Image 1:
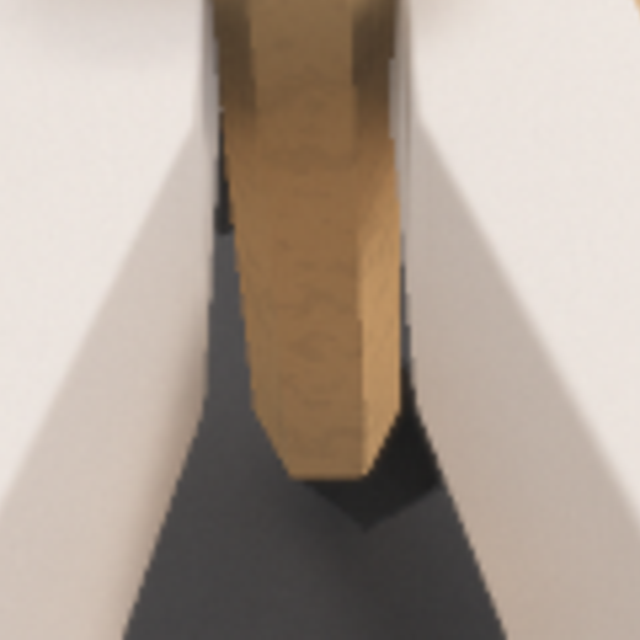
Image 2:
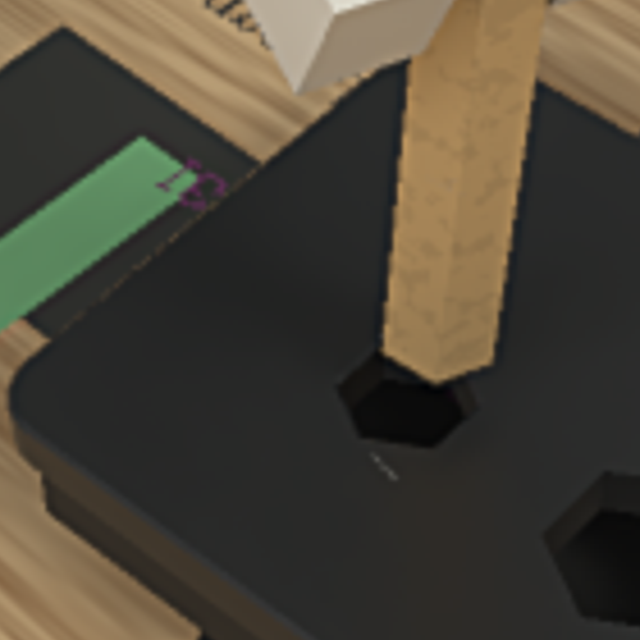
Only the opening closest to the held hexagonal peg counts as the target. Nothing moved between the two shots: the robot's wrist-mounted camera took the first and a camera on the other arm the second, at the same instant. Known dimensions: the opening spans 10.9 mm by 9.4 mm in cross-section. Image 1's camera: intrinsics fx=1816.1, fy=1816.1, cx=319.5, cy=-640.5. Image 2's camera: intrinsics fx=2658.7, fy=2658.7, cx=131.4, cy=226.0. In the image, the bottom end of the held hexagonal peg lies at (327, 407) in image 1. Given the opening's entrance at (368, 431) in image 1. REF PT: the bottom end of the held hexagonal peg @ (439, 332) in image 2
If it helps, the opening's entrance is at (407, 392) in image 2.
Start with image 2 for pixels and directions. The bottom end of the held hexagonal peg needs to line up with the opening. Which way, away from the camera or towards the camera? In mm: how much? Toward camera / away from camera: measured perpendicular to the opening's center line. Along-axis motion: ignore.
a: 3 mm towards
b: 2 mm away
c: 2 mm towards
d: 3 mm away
c
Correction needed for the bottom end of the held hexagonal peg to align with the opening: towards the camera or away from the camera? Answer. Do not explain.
Towards
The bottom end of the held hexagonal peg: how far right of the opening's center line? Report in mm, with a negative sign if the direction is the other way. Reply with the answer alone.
2
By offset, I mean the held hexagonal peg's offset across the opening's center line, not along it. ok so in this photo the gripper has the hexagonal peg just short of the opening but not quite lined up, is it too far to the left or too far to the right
too far to the right
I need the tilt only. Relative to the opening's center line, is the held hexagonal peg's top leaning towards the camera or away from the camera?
Towards
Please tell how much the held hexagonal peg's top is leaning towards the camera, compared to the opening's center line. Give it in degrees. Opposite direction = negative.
3
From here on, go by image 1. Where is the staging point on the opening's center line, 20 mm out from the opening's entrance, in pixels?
(373, 309)
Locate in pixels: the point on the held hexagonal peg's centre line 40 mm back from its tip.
(305, 50)
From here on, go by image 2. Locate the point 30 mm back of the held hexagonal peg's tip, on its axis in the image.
(472, 63)
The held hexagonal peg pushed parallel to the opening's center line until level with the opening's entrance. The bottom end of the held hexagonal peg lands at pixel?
(438, 377)
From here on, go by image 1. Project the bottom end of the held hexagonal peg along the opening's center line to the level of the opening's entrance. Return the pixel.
(327, 438)
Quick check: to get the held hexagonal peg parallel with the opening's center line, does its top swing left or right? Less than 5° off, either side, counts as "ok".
ok
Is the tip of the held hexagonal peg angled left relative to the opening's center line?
No
